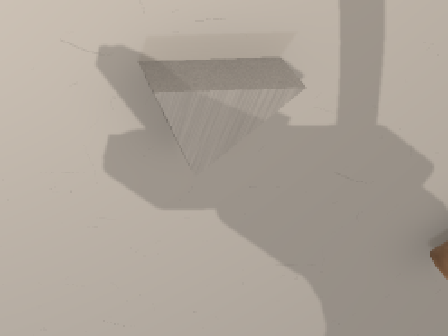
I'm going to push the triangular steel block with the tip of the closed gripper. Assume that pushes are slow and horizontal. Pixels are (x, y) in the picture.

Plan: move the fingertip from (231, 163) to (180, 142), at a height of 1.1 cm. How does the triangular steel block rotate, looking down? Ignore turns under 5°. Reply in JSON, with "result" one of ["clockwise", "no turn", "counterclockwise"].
{"result": "clockwise"}
